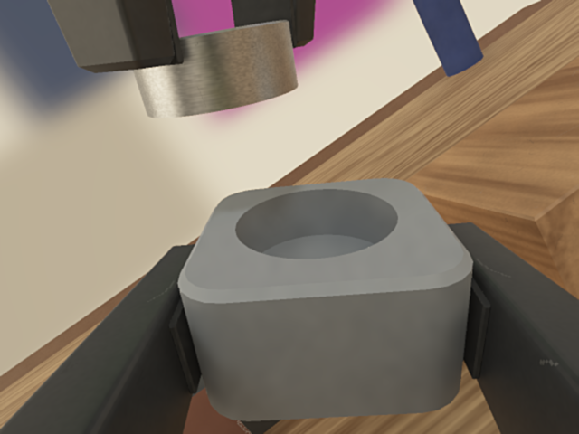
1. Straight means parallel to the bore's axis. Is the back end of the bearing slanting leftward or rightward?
It slants leftward.
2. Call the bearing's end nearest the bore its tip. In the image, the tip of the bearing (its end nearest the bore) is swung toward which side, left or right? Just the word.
right
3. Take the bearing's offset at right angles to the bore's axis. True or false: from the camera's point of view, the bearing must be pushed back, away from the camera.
False
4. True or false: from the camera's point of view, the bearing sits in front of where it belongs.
False
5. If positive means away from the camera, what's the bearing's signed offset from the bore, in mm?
+12.0 mm
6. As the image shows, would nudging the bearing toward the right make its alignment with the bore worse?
No
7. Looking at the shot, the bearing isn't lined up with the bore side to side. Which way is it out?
Left
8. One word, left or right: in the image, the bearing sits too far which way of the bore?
left
